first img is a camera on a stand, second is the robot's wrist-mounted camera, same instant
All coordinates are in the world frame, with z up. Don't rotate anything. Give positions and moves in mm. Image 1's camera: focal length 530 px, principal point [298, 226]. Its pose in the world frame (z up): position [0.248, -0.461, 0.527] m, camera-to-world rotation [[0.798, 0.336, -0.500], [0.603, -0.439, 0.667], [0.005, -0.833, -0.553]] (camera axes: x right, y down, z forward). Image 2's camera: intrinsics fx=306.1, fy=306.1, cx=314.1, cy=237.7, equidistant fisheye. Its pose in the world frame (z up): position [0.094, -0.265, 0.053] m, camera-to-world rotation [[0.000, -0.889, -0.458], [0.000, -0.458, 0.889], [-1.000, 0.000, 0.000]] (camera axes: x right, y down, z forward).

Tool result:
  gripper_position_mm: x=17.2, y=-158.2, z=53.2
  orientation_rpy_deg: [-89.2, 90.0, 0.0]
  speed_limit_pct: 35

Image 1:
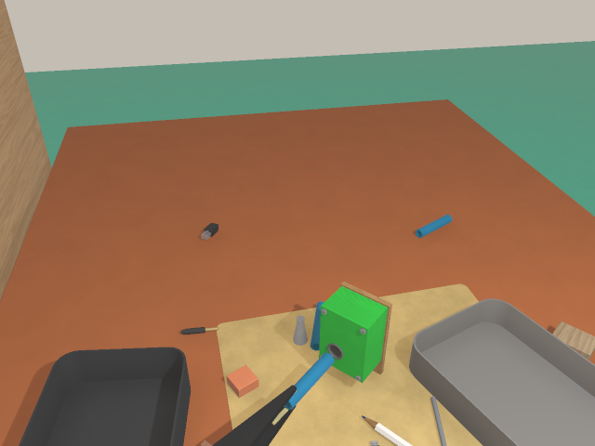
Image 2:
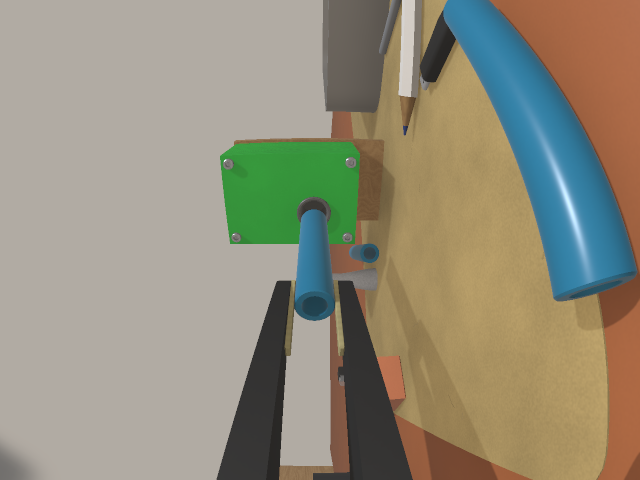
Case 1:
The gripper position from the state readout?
x=17.2, y=-158.2, z=53.2
